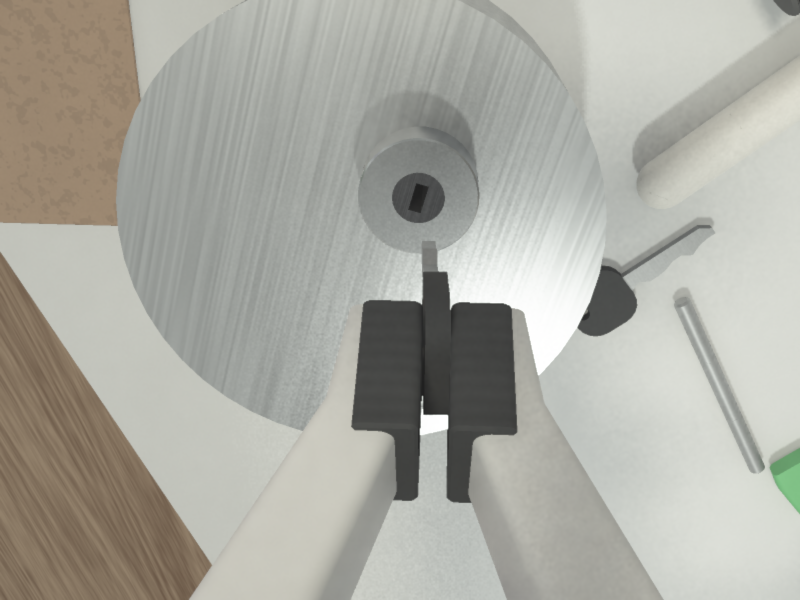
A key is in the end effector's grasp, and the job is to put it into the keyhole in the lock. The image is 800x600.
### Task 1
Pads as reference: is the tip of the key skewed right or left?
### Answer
Left
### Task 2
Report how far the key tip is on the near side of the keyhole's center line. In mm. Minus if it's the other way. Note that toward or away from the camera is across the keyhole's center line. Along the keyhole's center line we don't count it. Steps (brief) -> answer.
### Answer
Tip at x=428, y=245, keyhole at x=418, y=198
Gap along the axis ≈ 36.5 mm
Pushed straight in, it lands at x=431, y=185
Its miss has a component of 13.2 px to the near side
Scale that way ≈ 4.13 px/mm
Offset = 13.2 / 4.13 = 3.2 mm
So: 3.2
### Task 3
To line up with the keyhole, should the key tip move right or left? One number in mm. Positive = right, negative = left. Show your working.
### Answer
Tip at x=428, y=245, keyhole at x=418, y=198
Gap along the axis ≈ 36.5 mm
Pushed straight in, it lands at x=431, y=185
Its miss has a component of 12.3 px right
Scale that way ≈ 4.32 px/mm
Offset = 12.3 / 4.32 = 2.8 mm
So: -2.8
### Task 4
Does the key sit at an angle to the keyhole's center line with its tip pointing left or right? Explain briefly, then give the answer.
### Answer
Tip at x=428, y=245
30 mm back along its center line: x=433, y=316
If it were straight, that would be at x=424, y=315
The difference has a component of 8.7 px right
At about 6.2 px/mm, that's 8.7 / 6.2 = 1.4 mm
Its back end leans asin(1.4 / 30) = 3° that way, so its tip points left
So: Left
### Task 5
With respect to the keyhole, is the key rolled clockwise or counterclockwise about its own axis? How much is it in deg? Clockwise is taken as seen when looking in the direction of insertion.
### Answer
Counterclockwise, 15°
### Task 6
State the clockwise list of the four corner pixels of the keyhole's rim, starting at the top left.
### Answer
x=416, y=183, x=428, y=186, x=420, y=213, x=408, y=209
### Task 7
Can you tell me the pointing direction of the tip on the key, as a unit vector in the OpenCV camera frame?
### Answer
[0.00, -0.44, 0.90]
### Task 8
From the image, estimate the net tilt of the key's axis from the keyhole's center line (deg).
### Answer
3°
